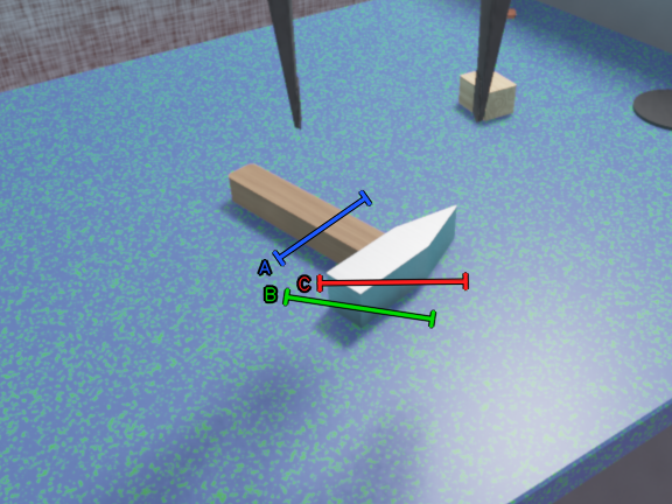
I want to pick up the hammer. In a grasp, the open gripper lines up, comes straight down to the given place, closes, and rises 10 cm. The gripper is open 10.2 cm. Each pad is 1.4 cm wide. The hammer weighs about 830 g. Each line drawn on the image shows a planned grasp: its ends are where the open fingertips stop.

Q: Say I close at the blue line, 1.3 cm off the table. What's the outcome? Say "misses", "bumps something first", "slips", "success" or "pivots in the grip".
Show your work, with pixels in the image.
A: Open fingertips: [278, 258] and [365, 198]
Way in: clear.
The fingers overlap it by 1.1 cm from their tips.
Width at the pads: 2.9 cm
Once gripped, the pads press on it about 5° from head-on.
Weight: about 830 g
Center of mass: [384, 262], 6.8 cm horizontally from the middle of where it's gripped
That's more twist than the pads can resist.
Answer: pivots in the grip
